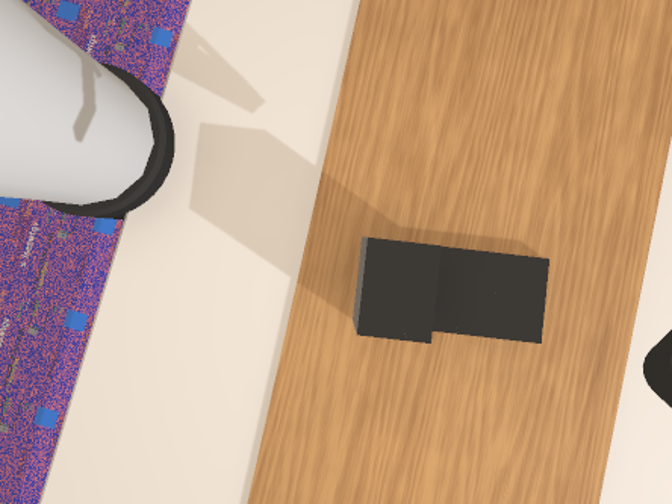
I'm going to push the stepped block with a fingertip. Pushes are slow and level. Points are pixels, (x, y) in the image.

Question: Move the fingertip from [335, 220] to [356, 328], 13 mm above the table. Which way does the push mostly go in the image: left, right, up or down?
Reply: down

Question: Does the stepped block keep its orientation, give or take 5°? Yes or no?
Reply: No
